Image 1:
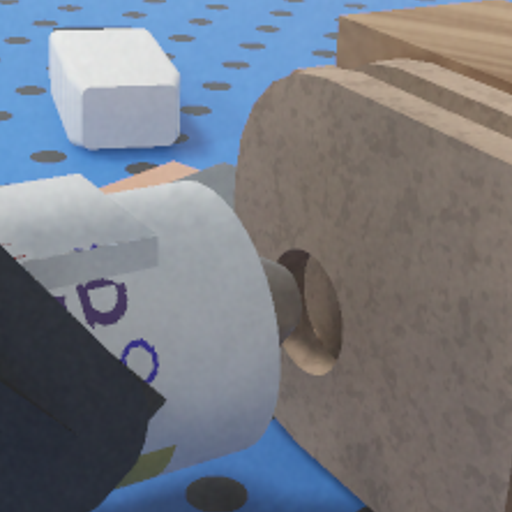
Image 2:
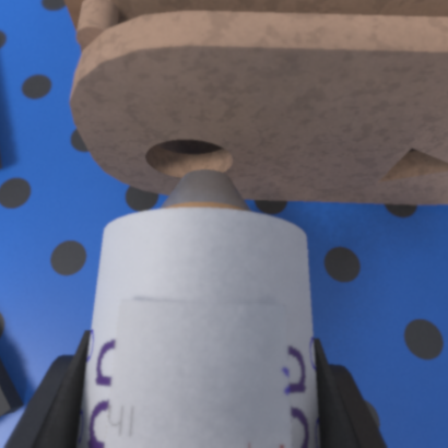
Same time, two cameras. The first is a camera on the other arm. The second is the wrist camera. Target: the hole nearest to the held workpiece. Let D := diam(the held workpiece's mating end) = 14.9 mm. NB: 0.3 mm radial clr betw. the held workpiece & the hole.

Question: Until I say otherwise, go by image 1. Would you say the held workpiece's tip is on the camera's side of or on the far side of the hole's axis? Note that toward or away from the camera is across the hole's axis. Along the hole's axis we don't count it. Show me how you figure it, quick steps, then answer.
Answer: Image 1: tip at (283, 297), hole at (305, 312)
Image 2: tip at (206, 179), hole at (189, 160)
Let g be the gap along the axis, d the offset away from image 1's camera, and s the offset downward in image 1
s ≈ -2.3 mm
In image 1 it looks 2.0 mm out along the axis: 0.85 g + 0.53 d = 2.0
In image 2 it looks 3.0 mm across the axis (right is positive): -0.82 d + 0.57 s = 3.0
Solving: g = 5.6 mm, d = -5.3 mm
Answer: camera's side
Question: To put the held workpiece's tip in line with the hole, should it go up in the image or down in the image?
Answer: down
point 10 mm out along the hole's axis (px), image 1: (234, 329)
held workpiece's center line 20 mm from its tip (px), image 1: (127, 334)
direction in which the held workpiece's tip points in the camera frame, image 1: [0.85, -0.16, 0.51]
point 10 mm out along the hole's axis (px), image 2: (186, 213)
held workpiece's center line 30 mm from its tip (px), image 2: (200, 382)
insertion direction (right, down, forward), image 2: [0.03, -0.92, 0.39]
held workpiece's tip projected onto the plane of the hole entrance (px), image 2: (207, 148)
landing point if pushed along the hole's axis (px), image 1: (323, 287)
